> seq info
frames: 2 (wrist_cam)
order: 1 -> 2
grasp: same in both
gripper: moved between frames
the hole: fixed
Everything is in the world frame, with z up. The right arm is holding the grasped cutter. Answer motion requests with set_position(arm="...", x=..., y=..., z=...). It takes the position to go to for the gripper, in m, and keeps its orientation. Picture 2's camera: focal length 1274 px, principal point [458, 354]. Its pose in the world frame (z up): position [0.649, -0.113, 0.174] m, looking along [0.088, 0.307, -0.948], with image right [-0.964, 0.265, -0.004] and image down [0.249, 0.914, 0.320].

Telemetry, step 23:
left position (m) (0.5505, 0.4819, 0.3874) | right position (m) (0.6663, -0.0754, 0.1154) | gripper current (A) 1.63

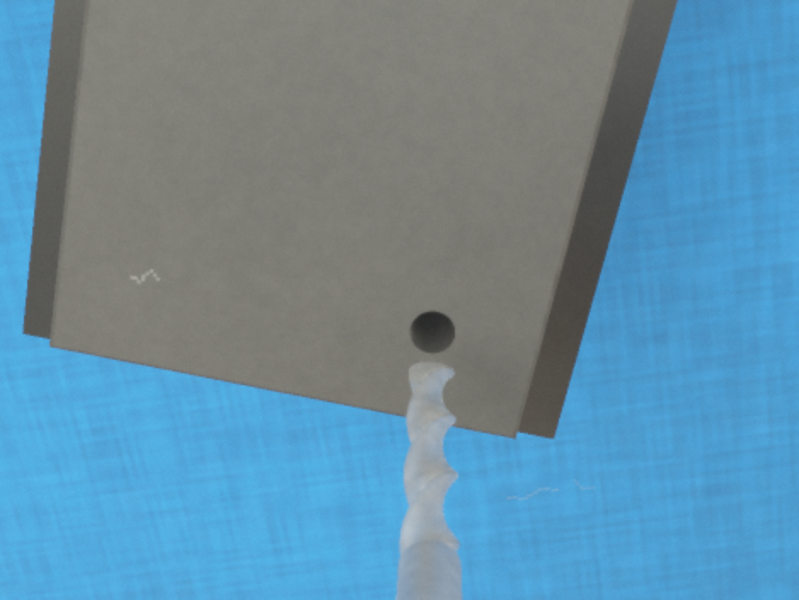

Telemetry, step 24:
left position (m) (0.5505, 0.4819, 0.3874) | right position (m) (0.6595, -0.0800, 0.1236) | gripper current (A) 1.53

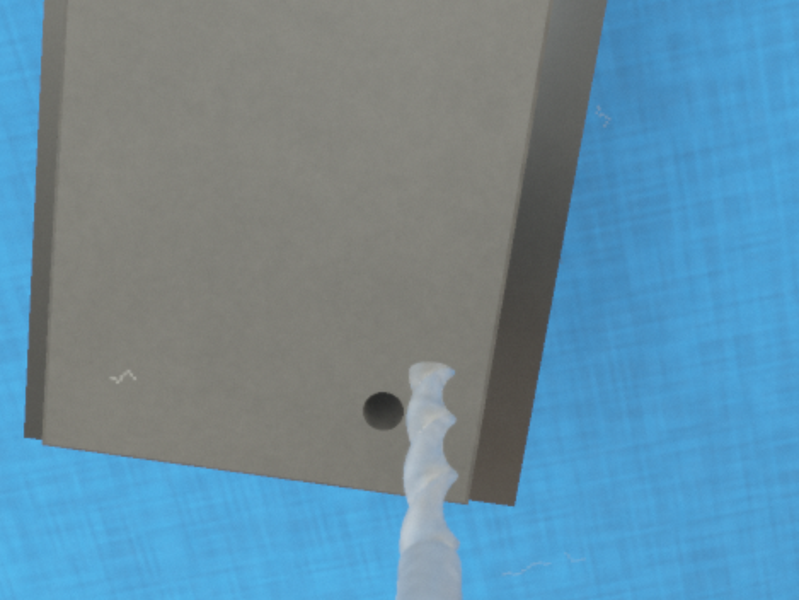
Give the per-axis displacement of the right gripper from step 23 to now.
(-0.0068, -0.0046, 0.0082)
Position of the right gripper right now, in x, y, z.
(0.6595, -0.0800, 0.1236)
